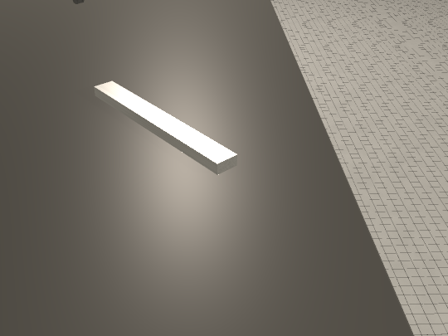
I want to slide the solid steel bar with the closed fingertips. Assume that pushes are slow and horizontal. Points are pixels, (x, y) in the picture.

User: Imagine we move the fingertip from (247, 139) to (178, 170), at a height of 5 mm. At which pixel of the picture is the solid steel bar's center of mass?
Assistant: (157, 121)

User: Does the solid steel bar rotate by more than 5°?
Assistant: Yes
